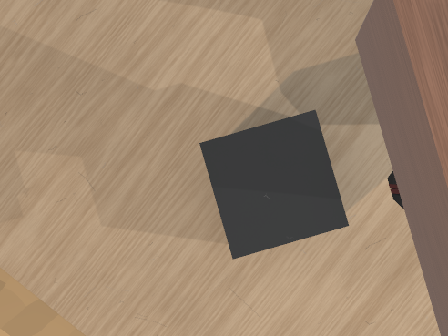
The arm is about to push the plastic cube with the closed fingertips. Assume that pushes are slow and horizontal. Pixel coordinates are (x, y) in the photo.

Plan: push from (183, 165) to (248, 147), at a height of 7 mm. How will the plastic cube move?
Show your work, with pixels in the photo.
In the photo, it goes mostly right.
The center of mass is at (275, 184).
The push's line passes above the center of mass.
Pushing right, above the center of mass, turns it clockwise.
Answer: It slides, and turns clockwise by about 20° (seen from above).
